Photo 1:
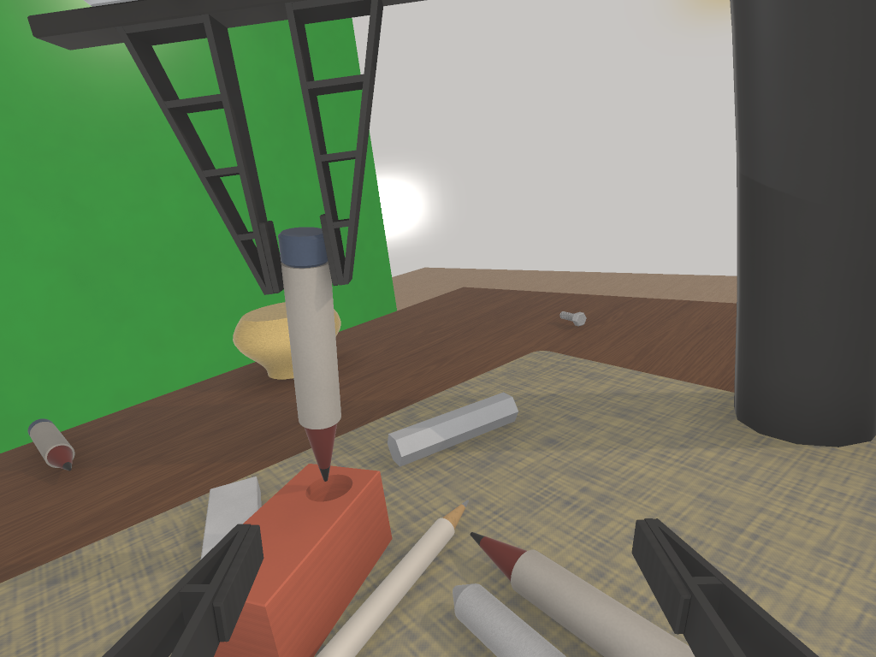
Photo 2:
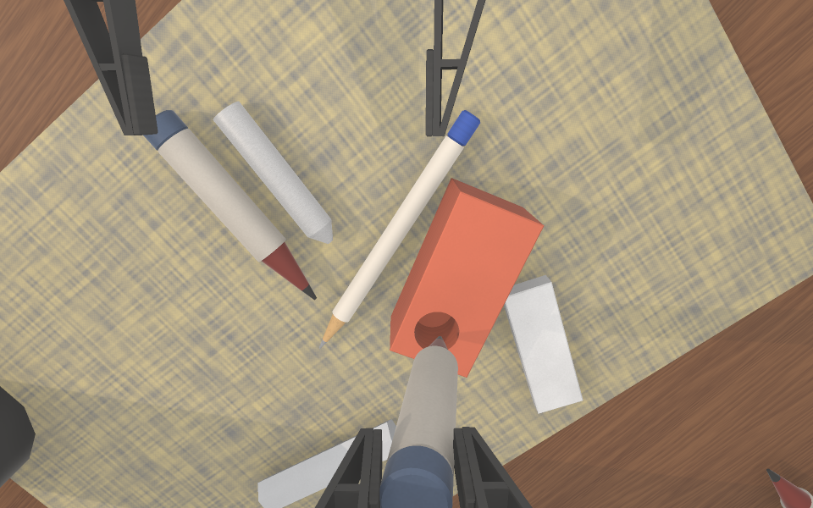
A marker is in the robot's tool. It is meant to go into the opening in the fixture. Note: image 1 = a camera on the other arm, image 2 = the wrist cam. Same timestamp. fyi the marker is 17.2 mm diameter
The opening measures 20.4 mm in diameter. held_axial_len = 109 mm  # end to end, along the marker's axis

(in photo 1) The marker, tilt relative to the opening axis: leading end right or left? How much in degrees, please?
5.4° left
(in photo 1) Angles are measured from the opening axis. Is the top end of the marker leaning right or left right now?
Right
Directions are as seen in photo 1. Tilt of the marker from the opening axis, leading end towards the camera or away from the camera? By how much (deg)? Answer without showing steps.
9.4° away
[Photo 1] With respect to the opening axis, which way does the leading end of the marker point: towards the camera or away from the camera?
Away
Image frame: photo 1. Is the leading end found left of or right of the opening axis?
Left
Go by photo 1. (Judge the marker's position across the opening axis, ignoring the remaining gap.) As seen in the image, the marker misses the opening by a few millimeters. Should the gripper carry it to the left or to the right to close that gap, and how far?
To the right, 1 mm
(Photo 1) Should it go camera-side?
Yes.
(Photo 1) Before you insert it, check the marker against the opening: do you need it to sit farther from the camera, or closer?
Closer
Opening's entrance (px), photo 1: (329, 487)
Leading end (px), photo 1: (325, 480)
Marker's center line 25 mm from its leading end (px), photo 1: (321, 432)
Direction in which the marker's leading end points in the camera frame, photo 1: [-0.01, 0.91, 0.41]
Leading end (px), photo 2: (439, 337)
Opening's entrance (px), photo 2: (436, 332)
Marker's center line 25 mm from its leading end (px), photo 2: (436, 359)
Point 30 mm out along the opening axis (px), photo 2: (442, 367)
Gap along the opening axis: 3 mm
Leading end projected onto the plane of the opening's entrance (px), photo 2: (439, 334)
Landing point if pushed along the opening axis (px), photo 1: (327, 486)
